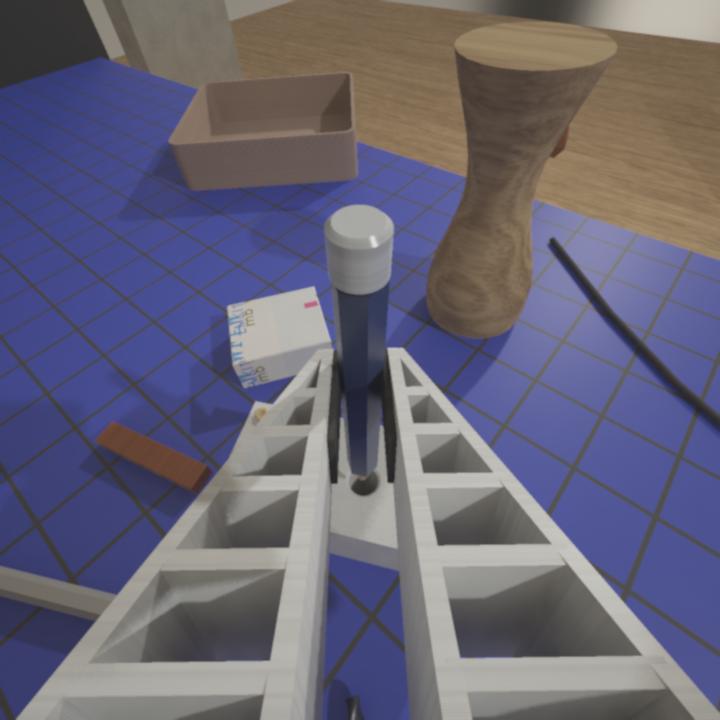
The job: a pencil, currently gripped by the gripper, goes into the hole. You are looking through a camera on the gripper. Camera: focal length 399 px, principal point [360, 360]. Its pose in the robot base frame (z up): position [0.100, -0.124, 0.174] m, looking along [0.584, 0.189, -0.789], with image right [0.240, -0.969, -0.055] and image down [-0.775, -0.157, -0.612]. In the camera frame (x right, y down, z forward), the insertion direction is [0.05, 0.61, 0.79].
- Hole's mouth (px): [363, 480]
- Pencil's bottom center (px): [362, 480]
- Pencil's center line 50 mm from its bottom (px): [361, 406]
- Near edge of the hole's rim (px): [365, 494]
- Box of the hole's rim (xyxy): [348, 466, 378, 495]
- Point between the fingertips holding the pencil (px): [360, 370]
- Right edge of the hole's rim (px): [378, 478]
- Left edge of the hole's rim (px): [348, 482]
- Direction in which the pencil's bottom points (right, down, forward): [0.01, 0.59, 0.81]
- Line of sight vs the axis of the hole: 21 deg
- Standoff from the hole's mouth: 7.1 mm
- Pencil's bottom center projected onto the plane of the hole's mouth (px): [363, 487]
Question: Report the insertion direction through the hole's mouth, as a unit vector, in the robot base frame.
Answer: [0.00, 0.00, -1.00]
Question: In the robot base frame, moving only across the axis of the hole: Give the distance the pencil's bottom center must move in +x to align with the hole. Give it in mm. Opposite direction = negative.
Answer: 2.6
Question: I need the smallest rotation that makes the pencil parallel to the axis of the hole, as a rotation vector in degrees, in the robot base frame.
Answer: [-3, 1, 0]
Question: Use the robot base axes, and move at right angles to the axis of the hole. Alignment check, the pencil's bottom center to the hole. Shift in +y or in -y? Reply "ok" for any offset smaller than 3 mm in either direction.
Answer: ok
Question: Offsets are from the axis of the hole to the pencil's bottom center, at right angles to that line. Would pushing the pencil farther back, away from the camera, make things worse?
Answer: No
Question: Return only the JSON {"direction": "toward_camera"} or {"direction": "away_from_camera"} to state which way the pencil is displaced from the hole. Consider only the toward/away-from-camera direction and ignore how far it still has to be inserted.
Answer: {"direction": "toward_camera"}
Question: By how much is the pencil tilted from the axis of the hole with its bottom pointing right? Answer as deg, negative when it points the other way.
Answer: -2
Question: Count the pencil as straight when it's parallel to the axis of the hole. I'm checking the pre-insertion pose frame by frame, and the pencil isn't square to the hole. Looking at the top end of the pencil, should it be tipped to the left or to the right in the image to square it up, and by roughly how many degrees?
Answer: To the left, about 2°
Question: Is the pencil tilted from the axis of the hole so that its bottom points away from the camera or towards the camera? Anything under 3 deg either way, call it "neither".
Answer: neither
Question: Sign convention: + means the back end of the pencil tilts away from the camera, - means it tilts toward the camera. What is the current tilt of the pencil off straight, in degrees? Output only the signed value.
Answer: -2
